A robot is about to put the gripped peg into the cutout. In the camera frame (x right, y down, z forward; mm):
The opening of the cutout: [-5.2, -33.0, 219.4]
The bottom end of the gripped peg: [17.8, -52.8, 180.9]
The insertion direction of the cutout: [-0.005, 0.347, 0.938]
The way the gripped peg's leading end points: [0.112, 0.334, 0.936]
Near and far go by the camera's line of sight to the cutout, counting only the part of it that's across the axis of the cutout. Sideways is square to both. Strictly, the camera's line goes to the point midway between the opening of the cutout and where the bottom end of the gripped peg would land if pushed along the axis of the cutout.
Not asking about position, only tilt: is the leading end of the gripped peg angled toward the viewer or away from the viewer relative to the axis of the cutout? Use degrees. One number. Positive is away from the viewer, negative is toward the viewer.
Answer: +1
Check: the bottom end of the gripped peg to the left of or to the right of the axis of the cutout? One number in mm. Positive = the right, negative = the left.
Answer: +22.4
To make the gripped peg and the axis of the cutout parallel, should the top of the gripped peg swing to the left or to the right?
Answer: Right
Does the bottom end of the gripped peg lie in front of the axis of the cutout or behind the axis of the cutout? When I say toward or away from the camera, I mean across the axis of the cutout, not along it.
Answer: Behind
